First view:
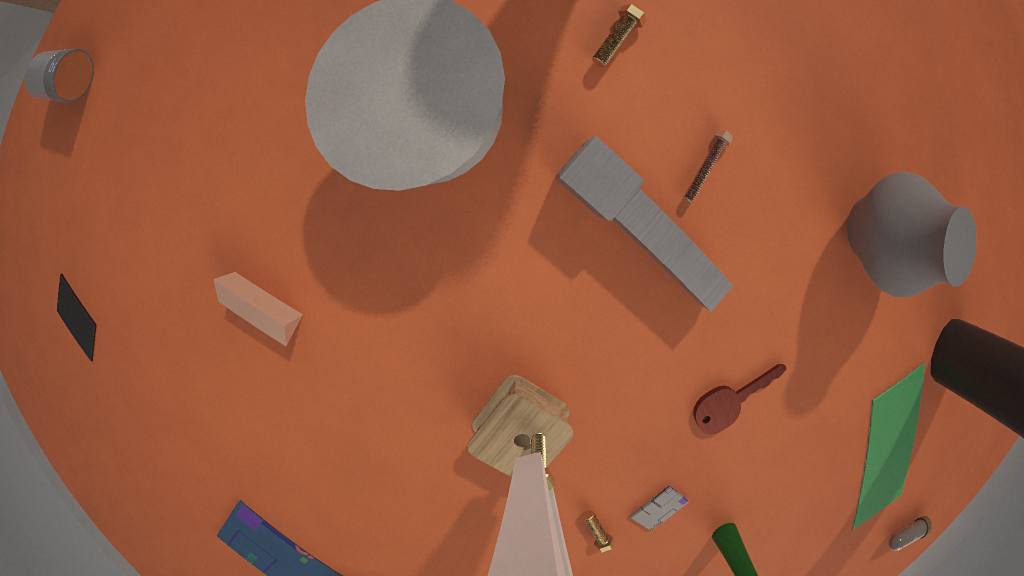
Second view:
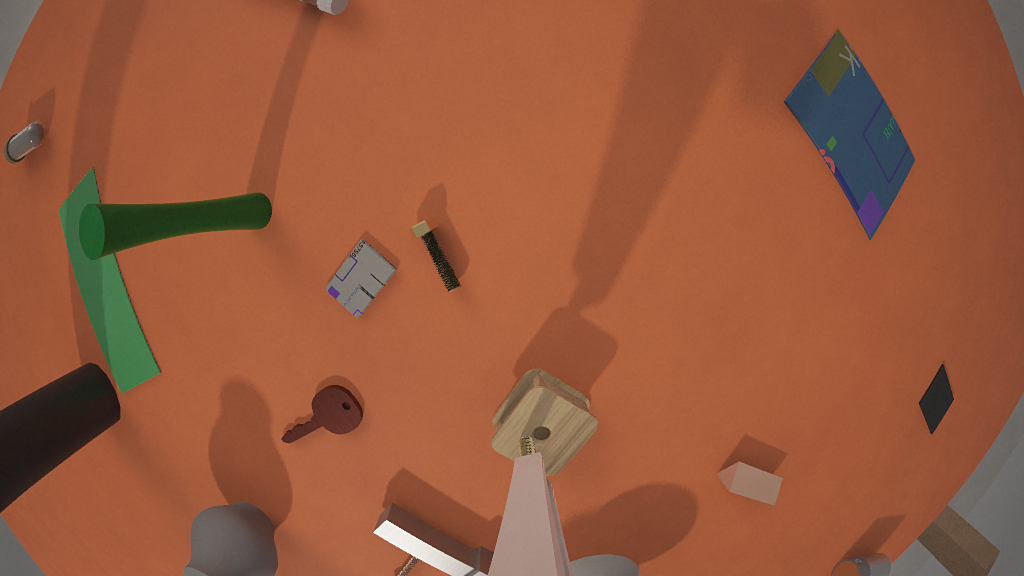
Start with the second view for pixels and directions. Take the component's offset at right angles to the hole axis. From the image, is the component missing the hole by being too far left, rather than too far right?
Yes
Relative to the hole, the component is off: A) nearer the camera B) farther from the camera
B
